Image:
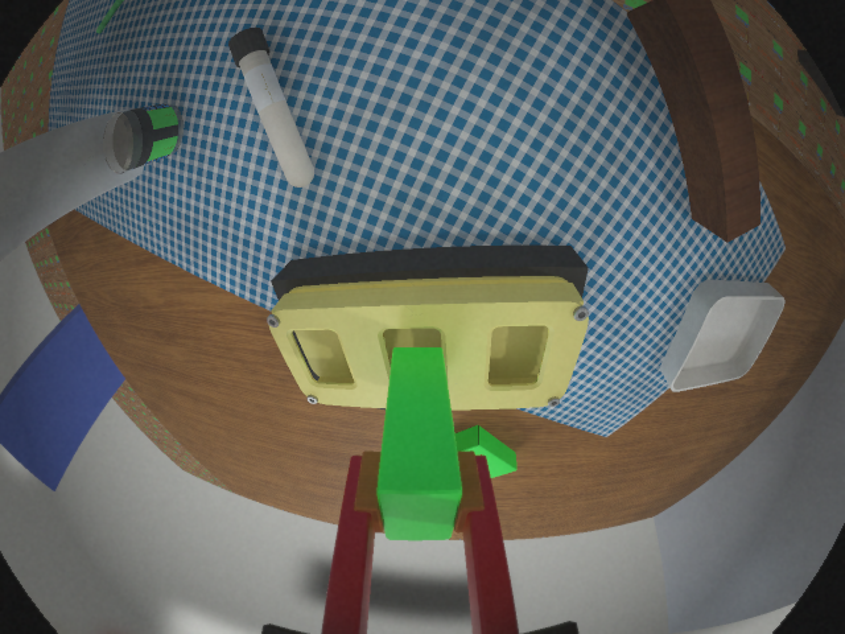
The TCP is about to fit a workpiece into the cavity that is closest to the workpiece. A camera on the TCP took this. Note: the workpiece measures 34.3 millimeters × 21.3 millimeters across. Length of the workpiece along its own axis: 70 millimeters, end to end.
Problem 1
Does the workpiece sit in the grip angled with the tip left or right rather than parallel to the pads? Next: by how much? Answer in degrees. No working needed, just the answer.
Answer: 0°

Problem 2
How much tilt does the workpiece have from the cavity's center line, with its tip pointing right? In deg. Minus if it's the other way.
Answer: -5

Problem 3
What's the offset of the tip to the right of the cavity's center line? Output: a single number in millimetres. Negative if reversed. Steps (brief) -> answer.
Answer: Tip at (417, 378), cavity at (415, 362)
Gap along the axis ≈ 6.3 mm
Pushed straight in, it lands at (419, 368)
Its miss has a component of 4.7 px right
Scale that way ≈ 2.14 px/mm
Offset = 4.7 / 2.14 = 2.2 mm
Answer: 2.2

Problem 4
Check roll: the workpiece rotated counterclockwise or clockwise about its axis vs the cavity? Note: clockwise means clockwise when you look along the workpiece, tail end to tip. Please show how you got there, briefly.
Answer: Across its tip, its midline runs from (395, 378) to (439, 378)
Matched to the cavity, that would run from (396, 379) to (439, 376)
So it's rolled about 6° clockwise
Answer: Clockwise

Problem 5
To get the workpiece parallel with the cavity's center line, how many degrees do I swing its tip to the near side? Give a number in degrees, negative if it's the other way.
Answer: 12

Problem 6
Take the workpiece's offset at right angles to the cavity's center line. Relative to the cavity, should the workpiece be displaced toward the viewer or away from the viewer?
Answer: Toward the viewer

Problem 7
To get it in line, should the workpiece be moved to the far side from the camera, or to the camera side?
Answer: To the camera side, 3.4 mm.

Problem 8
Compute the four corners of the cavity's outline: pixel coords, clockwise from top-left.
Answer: (380, 331), (440, 330), (444, 389), (394, 388)

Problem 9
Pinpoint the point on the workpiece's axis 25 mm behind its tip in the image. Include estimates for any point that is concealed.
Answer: (418, 416)

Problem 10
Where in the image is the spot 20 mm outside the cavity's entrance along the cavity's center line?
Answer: (409, 396)

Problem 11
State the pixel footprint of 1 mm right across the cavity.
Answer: 2.2

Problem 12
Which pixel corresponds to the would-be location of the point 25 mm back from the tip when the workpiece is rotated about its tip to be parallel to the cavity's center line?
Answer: (411, 424)
